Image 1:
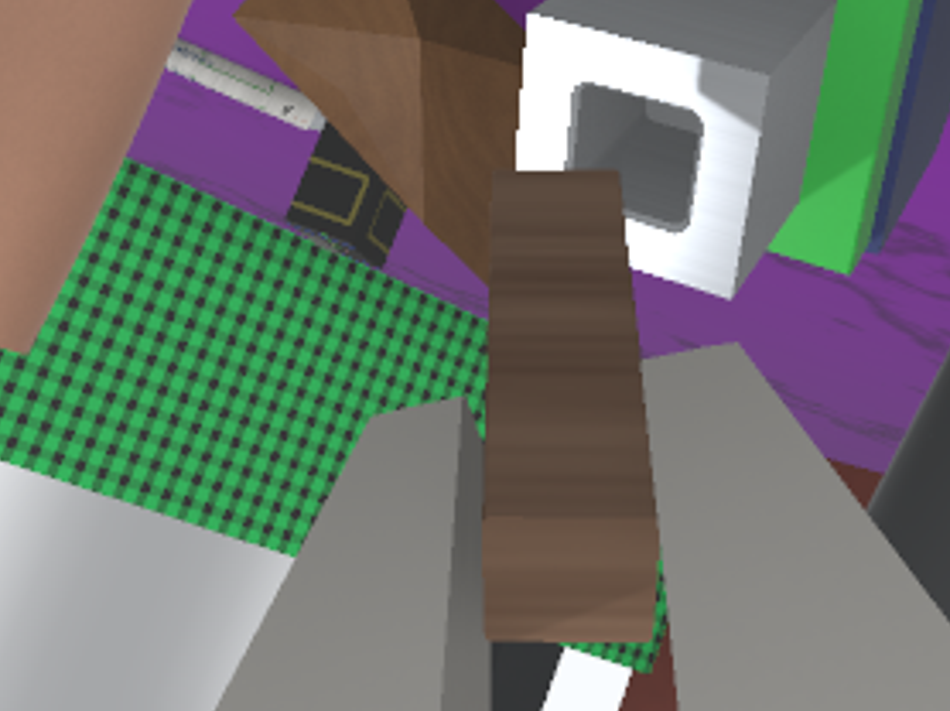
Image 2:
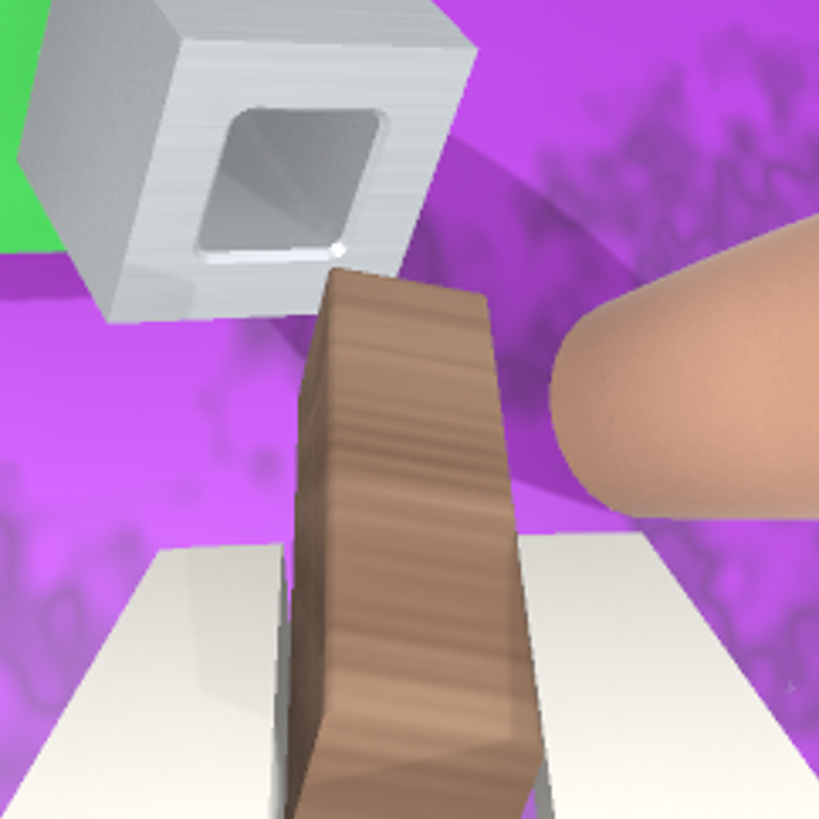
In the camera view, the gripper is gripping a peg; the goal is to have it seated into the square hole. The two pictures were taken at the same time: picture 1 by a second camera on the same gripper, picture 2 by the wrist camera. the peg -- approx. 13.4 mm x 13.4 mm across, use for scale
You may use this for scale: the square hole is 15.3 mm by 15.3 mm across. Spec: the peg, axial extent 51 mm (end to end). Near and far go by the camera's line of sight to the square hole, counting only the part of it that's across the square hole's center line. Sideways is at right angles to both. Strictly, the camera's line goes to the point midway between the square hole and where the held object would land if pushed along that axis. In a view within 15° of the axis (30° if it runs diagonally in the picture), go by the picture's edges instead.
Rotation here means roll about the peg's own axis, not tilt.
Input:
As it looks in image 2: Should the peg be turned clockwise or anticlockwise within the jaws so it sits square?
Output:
Anticlockwise

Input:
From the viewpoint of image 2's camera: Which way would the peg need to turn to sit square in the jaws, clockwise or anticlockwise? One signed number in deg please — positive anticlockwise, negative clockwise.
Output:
15
